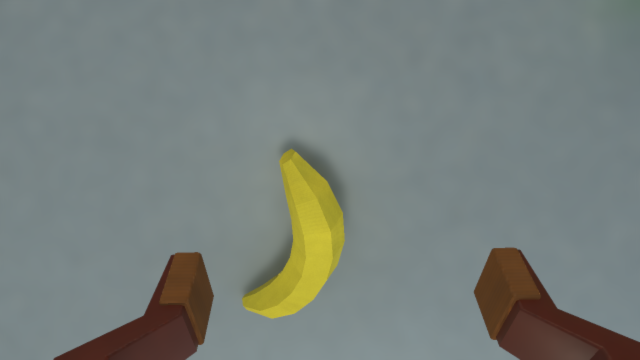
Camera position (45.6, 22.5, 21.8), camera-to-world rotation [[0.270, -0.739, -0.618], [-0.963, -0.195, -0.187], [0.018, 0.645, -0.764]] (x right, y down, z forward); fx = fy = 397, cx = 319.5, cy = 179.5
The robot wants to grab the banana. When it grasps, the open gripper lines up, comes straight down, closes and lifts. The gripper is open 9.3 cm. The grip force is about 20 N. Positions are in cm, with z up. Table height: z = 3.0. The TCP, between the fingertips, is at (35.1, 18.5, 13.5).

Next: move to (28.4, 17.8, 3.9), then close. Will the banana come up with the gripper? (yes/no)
yes

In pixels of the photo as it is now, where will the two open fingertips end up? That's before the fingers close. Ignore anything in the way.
(240, 213) and (386, 211)

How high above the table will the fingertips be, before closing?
0.9 cm

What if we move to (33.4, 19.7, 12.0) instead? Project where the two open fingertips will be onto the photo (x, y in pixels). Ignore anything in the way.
(179, 265) and (418, 261)
